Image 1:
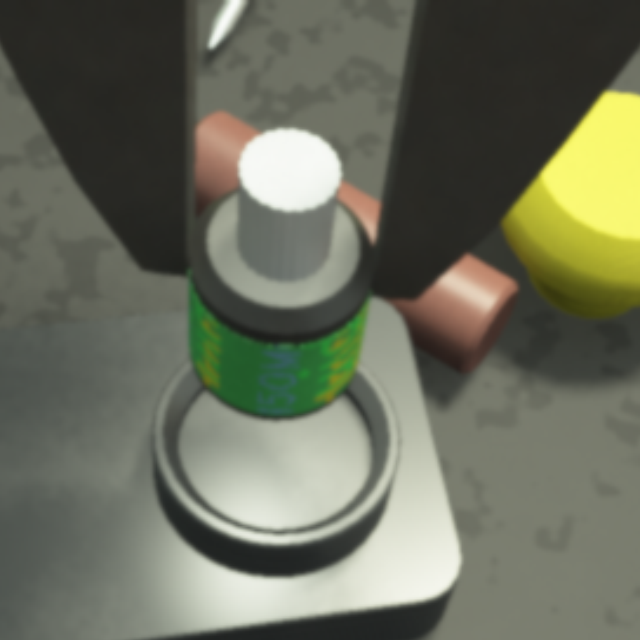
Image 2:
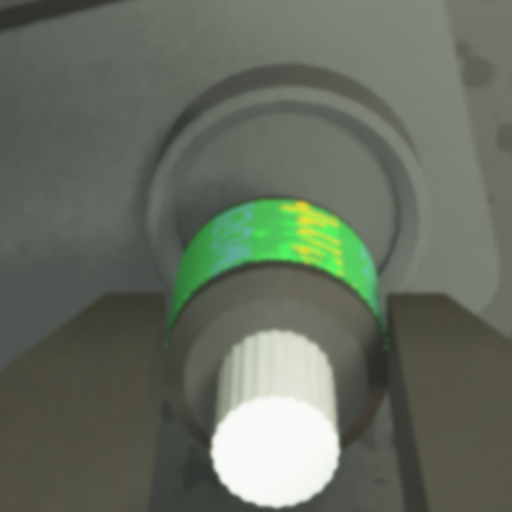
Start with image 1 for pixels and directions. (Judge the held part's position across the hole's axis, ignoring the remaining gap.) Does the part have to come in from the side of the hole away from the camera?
Yes

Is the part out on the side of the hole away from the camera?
Yes

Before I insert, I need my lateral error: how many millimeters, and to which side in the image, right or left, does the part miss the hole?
1.4 mm, left
